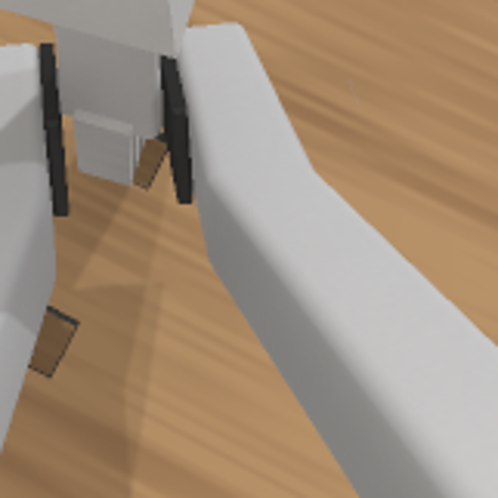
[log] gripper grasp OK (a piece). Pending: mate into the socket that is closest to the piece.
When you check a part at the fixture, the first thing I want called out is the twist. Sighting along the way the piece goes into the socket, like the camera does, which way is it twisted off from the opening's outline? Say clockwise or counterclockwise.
counterclockwise

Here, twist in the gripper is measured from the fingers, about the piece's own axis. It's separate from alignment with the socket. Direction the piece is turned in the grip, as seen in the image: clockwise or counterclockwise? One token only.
clockwise

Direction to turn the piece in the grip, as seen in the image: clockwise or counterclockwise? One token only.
counterclockwise

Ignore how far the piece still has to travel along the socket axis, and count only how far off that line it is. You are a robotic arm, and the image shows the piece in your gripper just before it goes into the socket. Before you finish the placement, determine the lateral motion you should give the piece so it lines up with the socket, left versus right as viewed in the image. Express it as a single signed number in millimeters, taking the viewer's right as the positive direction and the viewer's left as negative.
+2.3 mm

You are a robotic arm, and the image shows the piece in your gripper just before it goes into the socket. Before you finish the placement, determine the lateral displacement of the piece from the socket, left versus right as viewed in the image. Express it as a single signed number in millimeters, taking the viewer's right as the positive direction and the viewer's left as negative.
-2.3 mm
